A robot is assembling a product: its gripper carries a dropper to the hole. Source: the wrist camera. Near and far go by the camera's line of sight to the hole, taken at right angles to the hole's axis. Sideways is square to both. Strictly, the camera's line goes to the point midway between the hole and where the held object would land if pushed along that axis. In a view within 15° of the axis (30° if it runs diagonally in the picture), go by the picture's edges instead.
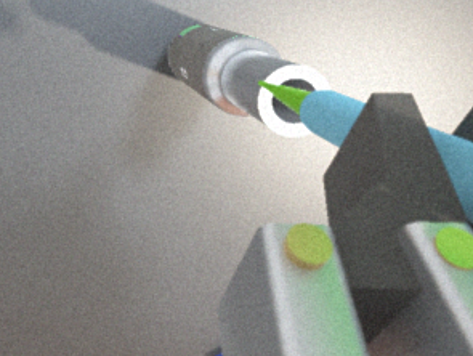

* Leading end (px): (260, 82)
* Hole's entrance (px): (295, 101)
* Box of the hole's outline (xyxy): [270, 77, 319, 124]
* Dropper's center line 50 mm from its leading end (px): (360, 129)
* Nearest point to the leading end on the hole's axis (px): (301, 104)
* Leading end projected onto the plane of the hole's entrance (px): (255, 80)
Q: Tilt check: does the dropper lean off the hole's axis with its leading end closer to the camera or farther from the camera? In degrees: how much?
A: 0°
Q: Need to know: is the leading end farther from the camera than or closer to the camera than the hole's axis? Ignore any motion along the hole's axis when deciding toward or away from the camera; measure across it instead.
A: Closer
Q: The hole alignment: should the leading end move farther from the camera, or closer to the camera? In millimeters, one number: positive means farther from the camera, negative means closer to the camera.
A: 11
